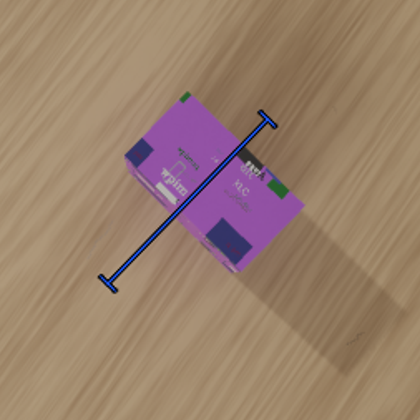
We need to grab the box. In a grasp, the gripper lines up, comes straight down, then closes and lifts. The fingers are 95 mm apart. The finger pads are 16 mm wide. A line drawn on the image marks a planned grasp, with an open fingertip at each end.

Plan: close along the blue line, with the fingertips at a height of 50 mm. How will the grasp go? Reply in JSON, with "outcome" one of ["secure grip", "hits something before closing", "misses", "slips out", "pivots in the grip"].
{"outcome": "secure grip"}
